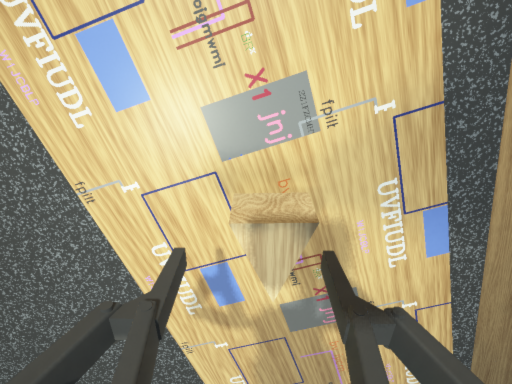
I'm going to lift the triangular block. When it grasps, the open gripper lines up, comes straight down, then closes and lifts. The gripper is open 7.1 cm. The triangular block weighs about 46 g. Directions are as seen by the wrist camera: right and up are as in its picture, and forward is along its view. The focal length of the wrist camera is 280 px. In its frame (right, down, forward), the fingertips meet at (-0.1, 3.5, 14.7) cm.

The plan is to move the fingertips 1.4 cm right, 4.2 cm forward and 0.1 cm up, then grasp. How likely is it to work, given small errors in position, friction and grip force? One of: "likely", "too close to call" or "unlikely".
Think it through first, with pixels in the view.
Open fingertips: (223, 241) and (328, 243)
Their height above the table: 3.2 cm
Way in: clear.
The fingers overlap it by 1.0 cm from their tips.
Width at the pads: 4.1 cm
Once gripped, the pads press on it about 25° from head-on.
Weight: about 46 g
Center of mass: (272, 233), 0.0 cm horizontally from the middle of where it's gripped
The pads can hold that.
Answer: likely
